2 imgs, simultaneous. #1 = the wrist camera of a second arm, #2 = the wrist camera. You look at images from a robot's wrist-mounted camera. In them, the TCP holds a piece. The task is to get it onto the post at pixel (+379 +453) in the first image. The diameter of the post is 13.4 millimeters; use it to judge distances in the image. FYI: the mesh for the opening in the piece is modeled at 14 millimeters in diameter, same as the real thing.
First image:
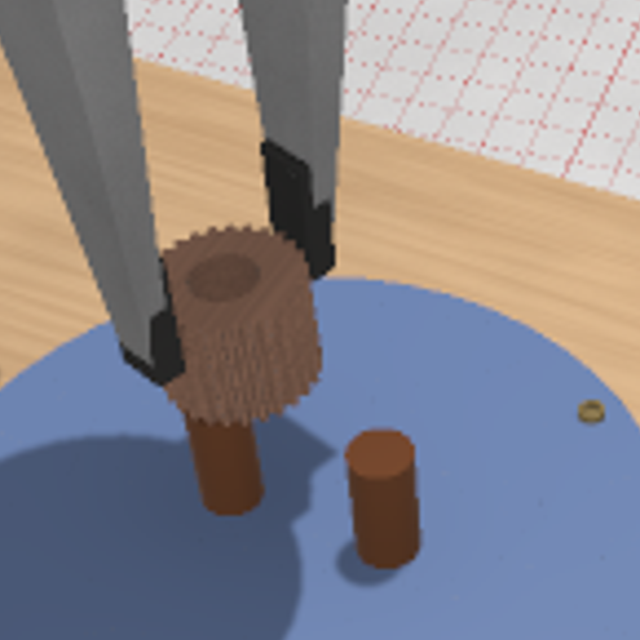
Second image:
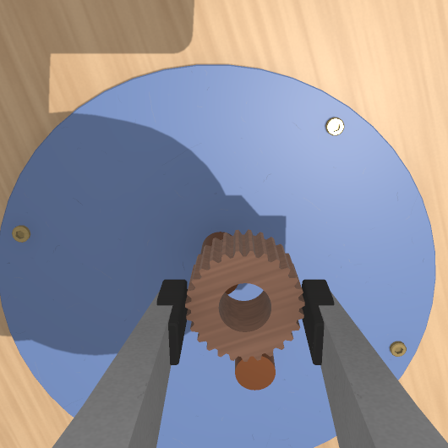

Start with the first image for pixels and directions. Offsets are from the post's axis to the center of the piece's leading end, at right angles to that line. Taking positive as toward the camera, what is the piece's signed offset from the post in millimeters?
-24.9 mm
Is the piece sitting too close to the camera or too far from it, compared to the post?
Too far
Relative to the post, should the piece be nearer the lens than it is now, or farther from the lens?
Nearer
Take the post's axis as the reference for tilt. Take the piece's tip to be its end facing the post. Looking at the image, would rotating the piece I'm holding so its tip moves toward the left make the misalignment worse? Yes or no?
No
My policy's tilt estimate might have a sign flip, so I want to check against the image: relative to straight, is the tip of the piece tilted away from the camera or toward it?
The tip is tilted toward the camera.
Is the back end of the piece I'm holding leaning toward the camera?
No.
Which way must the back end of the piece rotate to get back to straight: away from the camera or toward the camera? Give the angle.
Toward the camera, 2°
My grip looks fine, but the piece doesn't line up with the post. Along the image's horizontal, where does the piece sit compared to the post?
To the left of it.
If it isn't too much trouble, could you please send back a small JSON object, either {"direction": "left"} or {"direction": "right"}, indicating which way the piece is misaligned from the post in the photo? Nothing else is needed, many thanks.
{"direction": "left"}
